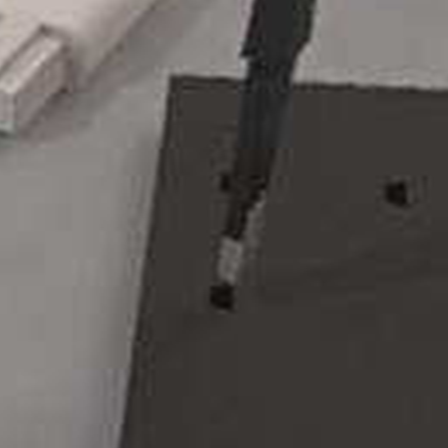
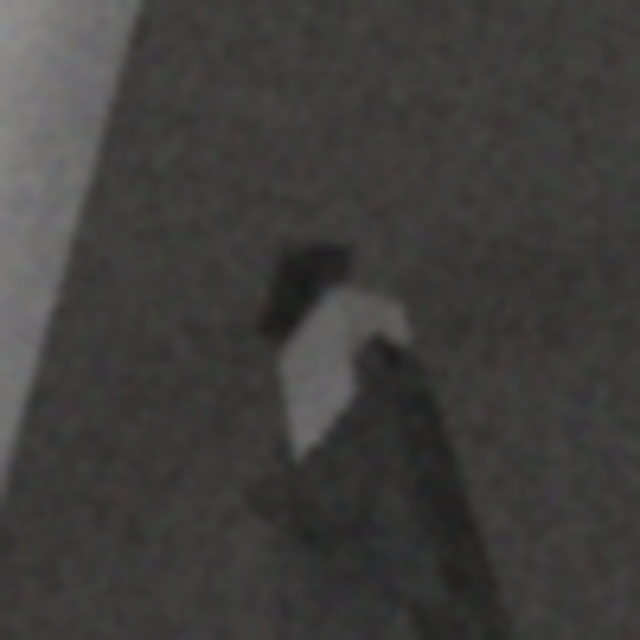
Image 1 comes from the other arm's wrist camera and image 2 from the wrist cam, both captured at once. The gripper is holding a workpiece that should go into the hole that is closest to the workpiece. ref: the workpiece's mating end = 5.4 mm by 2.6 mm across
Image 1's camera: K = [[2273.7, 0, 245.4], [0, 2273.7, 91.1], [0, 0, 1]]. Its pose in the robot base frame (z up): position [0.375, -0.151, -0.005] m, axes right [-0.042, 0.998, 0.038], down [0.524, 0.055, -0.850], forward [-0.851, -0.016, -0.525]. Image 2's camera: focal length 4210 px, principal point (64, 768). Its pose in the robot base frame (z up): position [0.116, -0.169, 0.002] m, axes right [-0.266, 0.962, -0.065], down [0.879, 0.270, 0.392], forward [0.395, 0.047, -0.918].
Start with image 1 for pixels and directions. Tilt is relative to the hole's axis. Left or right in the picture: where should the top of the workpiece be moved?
Left
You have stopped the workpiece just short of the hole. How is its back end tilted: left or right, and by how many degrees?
Right, 6.1°
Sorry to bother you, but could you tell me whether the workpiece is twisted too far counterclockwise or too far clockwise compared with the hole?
Clockwise
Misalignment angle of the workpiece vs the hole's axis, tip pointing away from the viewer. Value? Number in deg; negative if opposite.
5.1
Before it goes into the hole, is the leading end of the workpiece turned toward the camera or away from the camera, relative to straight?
away
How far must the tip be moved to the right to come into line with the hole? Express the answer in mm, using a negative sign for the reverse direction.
-1.3
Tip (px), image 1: (234, 269)
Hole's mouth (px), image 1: (222, 296)
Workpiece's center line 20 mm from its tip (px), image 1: (259, 133)
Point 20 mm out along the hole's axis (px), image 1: (227, 152)
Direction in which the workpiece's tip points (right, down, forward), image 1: [-0.14, 0.79, 0.60]
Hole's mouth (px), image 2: (303, 299)
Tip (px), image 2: (333, 335)
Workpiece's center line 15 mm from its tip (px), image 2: (362, 500)
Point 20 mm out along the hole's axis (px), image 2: (296, 459)
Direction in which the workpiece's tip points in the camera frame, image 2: [-0.02, -0.49, 0.87]
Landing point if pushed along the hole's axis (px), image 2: (333, 306)
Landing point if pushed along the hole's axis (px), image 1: (232, 297)
